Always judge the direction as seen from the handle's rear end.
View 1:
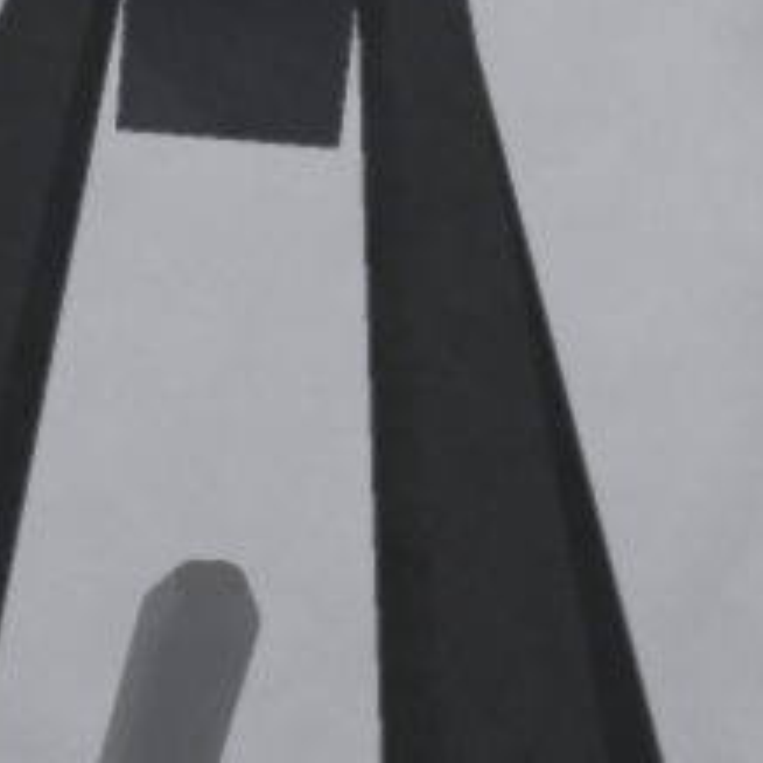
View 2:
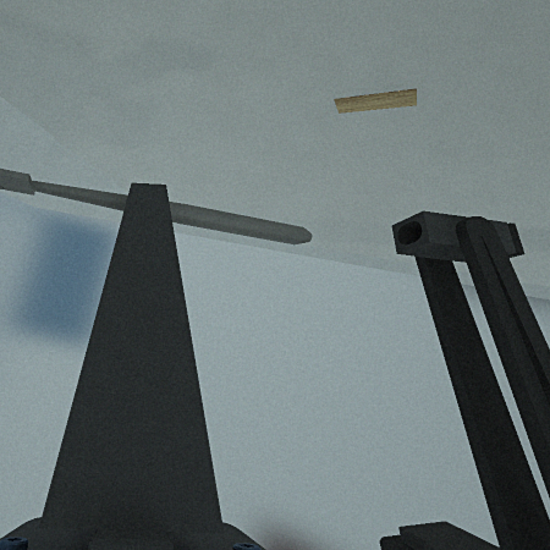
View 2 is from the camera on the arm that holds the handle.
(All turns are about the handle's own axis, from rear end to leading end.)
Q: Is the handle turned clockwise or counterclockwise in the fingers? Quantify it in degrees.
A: Clockwise, 22 deg
